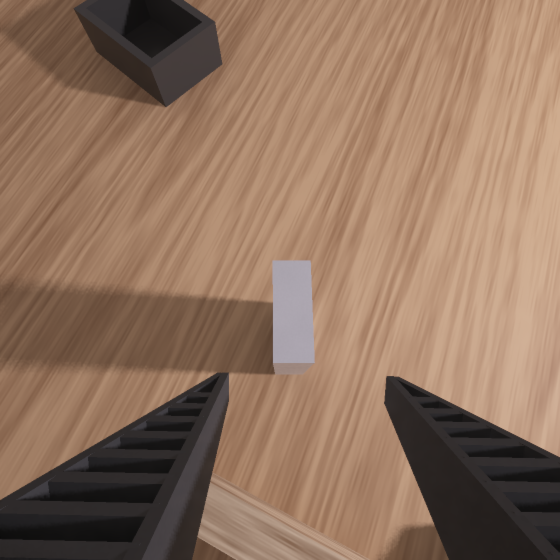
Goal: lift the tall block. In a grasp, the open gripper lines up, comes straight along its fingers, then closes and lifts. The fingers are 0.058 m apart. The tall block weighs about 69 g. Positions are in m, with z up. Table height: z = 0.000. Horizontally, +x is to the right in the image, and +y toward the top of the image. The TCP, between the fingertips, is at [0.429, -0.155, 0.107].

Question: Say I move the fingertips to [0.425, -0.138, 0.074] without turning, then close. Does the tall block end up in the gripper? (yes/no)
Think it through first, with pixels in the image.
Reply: Open fingertips: [232, 352] and [353, 355]
Their height above the table: 0.074 m
Way in: clear.
The fingers overlap it by 0.013 m from their tips.
Width at the pads: 0.018 m
Once gripped, the pads press on it head-on.
Weight: about 69 g
Center of mass: [290, 326]
The pads can hold that.
Answer: yes
